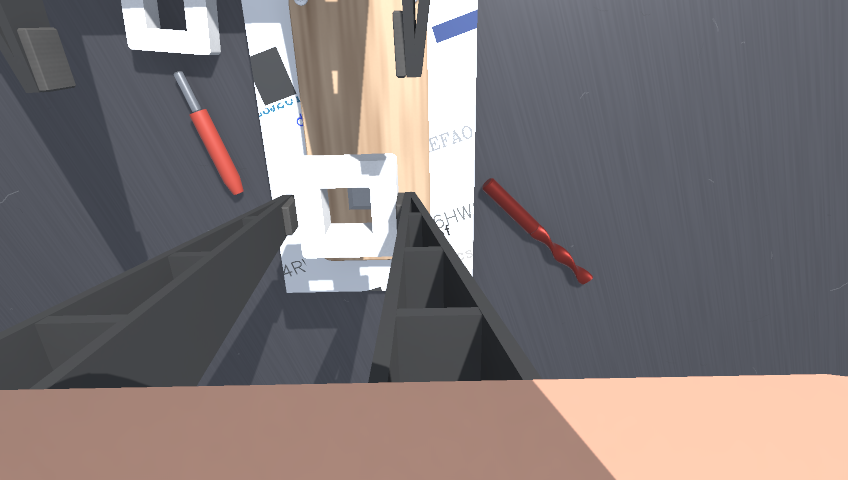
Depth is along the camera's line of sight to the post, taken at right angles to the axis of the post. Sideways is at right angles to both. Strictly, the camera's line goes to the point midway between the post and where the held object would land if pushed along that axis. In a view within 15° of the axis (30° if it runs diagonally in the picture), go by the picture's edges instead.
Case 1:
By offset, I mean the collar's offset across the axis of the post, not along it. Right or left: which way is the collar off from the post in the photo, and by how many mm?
Left, 3.0 mm
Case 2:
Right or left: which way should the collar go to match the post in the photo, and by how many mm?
Right, 3.0 mm
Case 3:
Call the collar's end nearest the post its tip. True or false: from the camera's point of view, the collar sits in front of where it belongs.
False
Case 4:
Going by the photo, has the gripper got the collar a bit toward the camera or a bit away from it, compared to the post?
A bit away from the camera, 3.1 mm.
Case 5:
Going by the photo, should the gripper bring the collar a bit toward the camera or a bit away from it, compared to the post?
A bit toward the camera, 3.1 mm.
